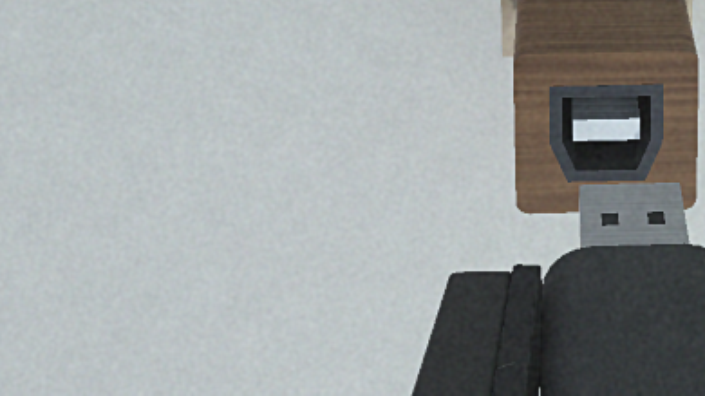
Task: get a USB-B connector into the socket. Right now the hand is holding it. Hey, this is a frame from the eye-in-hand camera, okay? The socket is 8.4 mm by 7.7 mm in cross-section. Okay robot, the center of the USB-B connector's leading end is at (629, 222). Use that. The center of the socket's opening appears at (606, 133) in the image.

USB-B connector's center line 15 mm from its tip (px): (639, 331)
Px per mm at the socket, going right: 10.5

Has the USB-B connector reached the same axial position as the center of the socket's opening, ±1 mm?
No
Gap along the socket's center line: 22 mm
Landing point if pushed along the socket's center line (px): (618, 102)

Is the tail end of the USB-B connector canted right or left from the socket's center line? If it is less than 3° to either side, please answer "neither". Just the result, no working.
neither

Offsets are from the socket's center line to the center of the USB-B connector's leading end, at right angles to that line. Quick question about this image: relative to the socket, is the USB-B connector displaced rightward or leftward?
It's displaced rightward.

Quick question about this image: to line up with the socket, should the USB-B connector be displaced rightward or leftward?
It should be displaced leftward.

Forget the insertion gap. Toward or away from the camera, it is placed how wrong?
Too much toward the camera

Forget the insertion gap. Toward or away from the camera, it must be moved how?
Away from the camera

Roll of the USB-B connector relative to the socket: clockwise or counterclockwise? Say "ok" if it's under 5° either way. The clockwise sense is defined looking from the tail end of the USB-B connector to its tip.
ok
